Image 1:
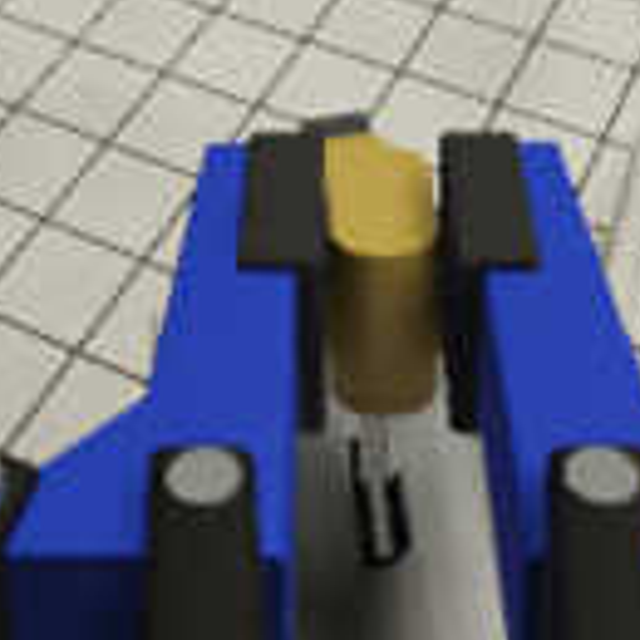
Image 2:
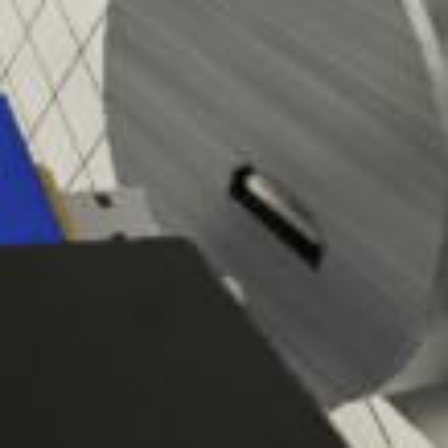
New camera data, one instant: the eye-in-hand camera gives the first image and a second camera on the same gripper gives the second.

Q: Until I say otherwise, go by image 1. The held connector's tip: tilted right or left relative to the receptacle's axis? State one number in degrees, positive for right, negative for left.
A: 1
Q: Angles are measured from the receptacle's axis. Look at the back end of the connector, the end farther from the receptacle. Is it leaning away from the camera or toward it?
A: Away
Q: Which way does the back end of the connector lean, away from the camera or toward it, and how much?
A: Away from the camera, 13 degrees.
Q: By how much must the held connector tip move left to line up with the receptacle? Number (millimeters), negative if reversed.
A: 0.0
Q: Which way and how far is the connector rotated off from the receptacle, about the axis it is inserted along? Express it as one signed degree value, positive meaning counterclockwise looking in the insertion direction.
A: -5°
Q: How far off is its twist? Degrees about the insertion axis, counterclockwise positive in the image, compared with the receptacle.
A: -5
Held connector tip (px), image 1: (381, 425)
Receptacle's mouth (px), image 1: (378, 499)
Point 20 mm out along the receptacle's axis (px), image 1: (382, 382)
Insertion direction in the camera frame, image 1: [0.01, 0.78, 0.62]
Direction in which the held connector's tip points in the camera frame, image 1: [0.02, 0.91, 0.42]
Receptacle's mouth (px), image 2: (275, 210)
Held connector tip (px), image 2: (153, 235)
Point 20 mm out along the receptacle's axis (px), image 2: (85, 250)
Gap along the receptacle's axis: 13.0 mm
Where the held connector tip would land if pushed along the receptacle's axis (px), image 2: (275, 210)
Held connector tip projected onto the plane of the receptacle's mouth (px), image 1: (379, 499)
